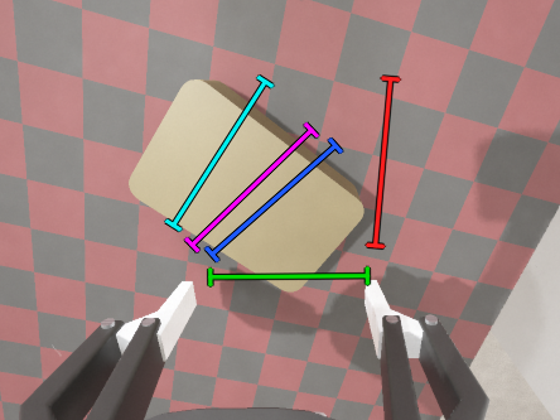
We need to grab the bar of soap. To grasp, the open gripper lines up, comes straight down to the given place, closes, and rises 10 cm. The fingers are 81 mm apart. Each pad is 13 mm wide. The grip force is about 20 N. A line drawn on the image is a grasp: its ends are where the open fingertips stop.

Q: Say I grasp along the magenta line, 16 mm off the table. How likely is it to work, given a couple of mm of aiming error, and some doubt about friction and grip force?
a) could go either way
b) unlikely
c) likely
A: c
